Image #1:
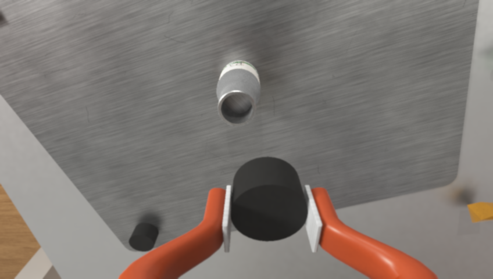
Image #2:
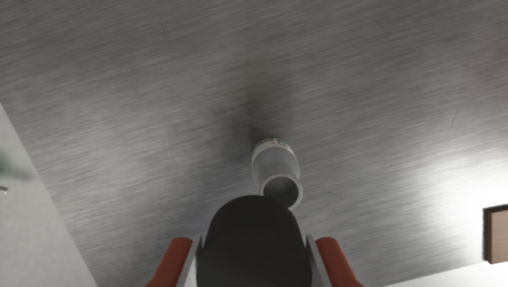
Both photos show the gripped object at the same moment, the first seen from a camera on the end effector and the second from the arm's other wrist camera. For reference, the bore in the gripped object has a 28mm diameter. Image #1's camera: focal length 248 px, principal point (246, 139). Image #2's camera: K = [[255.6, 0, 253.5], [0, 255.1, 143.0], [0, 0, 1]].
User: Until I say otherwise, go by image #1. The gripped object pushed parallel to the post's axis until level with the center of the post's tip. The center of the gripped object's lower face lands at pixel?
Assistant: (260, 126)
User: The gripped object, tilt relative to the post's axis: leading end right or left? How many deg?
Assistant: 0 degrees
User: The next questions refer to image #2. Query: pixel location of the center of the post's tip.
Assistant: (280, 193)
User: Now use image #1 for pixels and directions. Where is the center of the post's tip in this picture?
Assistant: (236, 109)
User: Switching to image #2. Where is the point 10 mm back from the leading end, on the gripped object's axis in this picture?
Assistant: (254, 255)
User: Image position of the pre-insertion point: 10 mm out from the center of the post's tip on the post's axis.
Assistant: (282, 200)
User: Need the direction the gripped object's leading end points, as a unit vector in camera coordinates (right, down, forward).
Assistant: [0.00, -0.24, 0.97]
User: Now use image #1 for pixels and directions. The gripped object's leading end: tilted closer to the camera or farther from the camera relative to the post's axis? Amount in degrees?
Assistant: 0 degrees
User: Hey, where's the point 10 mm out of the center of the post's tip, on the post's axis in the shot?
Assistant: (236, 115)
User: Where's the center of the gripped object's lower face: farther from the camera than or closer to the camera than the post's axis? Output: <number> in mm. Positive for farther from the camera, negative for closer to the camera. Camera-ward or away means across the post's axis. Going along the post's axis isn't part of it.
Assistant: +13
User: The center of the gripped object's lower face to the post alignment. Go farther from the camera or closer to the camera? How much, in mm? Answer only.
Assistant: 13 mm closer
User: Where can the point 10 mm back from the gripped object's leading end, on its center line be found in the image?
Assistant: (267, 198)
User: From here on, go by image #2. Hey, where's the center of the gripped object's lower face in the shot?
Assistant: (254, 236)
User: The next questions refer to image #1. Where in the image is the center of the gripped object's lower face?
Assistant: (266, 184)
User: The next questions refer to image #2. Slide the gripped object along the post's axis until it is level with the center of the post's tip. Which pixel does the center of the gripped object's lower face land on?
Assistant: (254, 173)
